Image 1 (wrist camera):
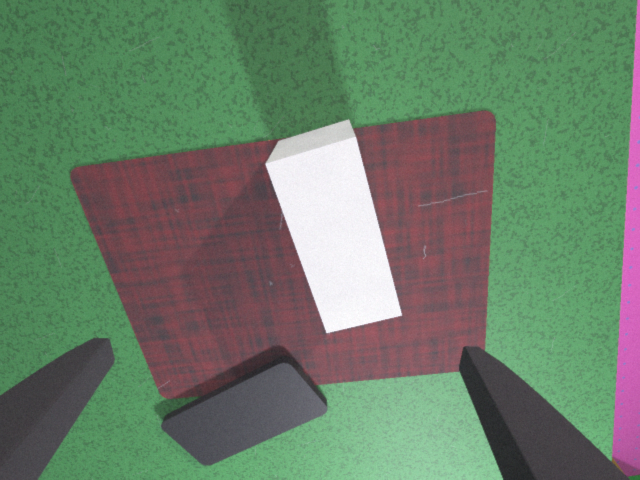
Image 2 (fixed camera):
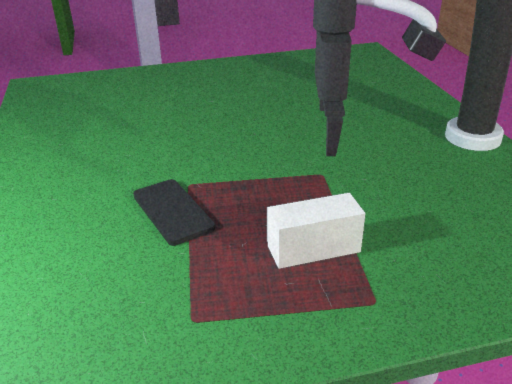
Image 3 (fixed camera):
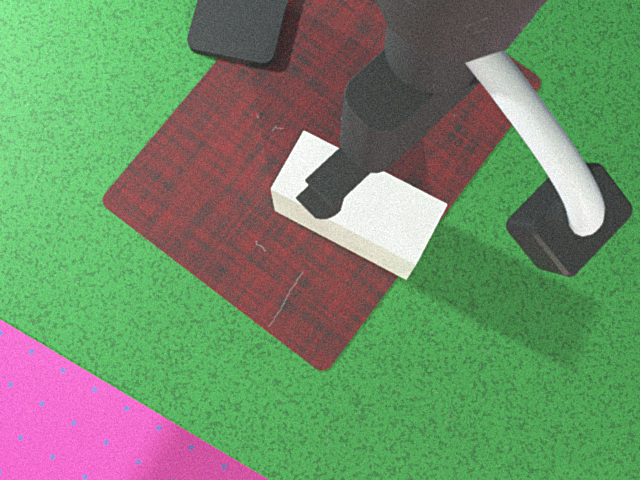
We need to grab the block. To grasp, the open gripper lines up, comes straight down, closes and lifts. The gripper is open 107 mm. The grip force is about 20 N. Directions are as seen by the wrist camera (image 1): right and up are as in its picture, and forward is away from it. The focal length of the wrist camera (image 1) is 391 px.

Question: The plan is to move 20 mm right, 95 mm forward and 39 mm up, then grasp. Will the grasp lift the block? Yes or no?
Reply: Yes

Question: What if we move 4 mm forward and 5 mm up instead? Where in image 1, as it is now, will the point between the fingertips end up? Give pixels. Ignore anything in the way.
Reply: (287, 332)

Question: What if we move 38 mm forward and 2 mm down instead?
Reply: (294, 330)
